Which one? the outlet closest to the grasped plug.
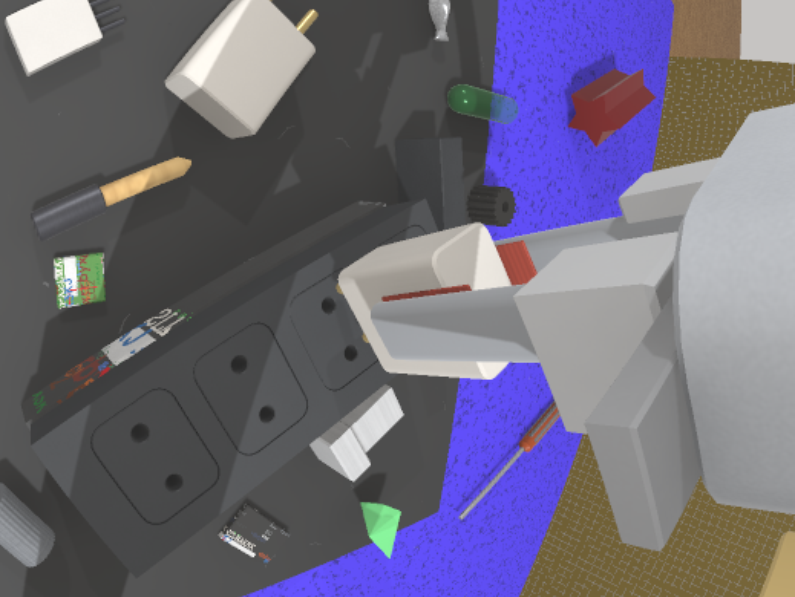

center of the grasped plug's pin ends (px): [354, 312]
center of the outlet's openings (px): [340, 329]
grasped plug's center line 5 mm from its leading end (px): [362, 311]
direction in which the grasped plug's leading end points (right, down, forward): [-0.58, 0.00, 0.82]
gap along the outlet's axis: 5.5 mm
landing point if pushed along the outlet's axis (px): [345, 311]
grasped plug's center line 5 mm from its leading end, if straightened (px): [363, 312]

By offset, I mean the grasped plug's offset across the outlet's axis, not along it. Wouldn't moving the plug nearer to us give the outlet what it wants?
Yes

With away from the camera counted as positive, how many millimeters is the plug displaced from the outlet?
1.4 mm

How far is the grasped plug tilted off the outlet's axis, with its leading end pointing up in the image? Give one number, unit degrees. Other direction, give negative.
-4

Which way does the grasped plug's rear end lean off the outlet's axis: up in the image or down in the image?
up

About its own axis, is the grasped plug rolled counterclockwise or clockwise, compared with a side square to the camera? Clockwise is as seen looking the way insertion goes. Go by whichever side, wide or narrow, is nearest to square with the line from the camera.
counterclockwise

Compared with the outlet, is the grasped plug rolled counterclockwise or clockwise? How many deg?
counterclockwise, 1 degree

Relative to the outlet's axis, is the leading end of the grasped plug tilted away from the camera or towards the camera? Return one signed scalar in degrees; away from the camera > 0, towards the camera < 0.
3
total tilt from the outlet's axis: 5 degrees
